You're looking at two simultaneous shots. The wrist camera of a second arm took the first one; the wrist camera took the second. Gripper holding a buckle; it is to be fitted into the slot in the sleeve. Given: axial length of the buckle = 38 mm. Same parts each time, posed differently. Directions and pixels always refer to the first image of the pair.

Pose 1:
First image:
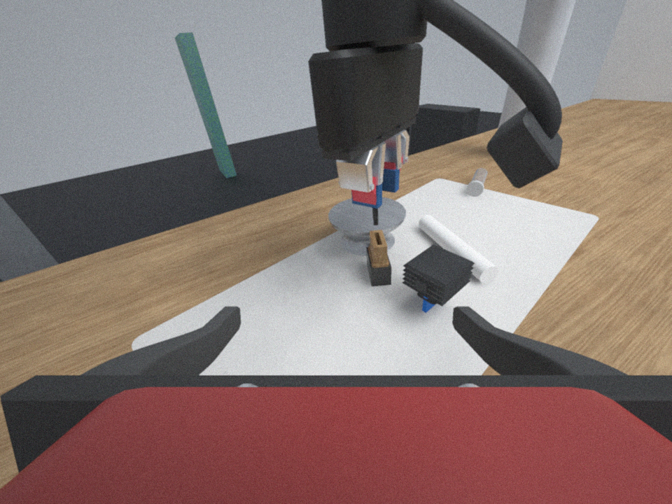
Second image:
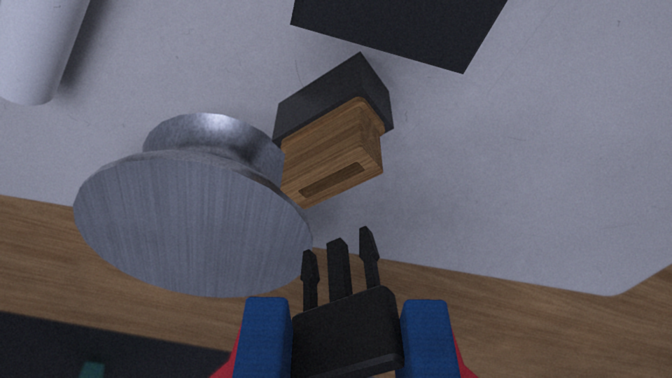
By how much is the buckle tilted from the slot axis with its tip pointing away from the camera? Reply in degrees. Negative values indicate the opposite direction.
5
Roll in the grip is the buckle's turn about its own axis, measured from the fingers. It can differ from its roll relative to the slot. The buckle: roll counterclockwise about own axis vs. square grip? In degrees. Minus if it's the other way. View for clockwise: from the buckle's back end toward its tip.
31
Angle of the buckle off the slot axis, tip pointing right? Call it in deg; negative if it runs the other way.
0

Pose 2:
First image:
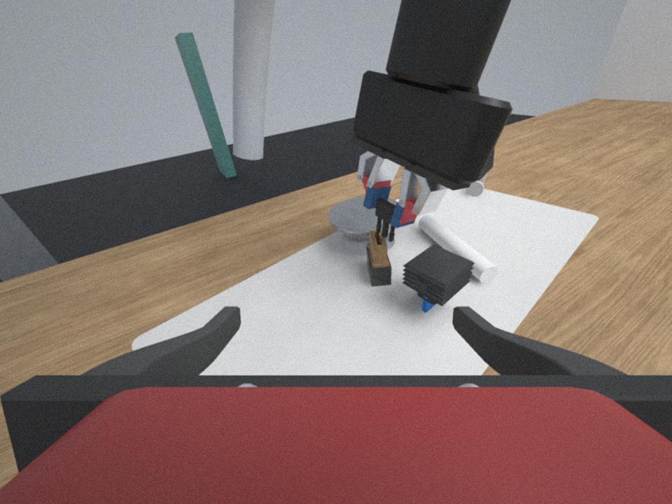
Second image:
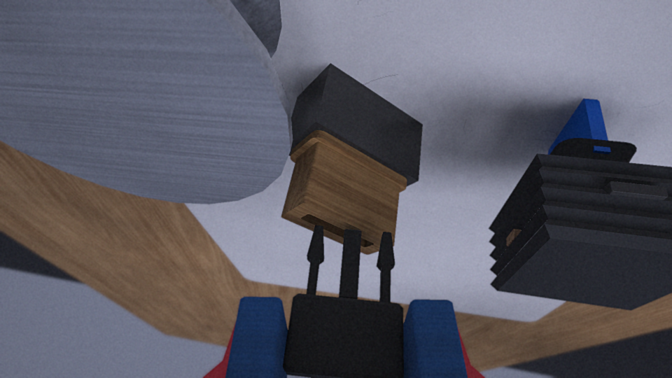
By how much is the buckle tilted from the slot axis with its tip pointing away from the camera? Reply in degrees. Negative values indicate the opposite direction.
1
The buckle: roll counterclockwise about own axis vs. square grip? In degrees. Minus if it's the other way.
-2
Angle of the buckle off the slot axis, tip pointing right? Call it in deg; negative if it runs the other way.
-5

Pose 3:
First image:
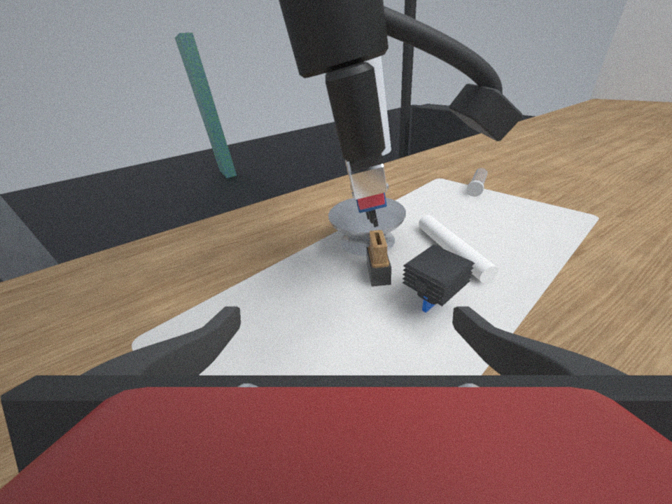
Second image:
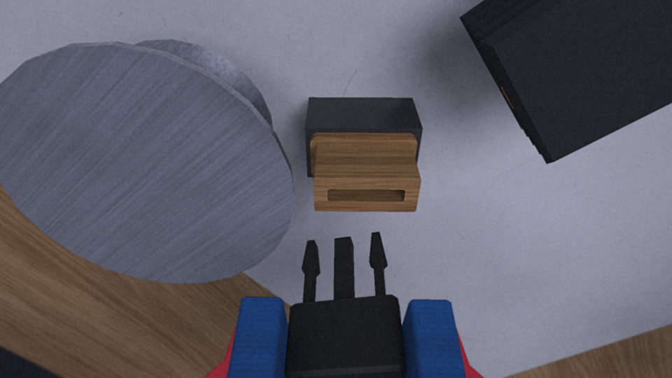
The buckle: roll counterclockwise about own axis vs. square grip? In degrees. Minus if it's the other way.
13
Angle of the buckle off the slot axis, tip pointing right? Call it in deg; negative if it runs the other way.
9
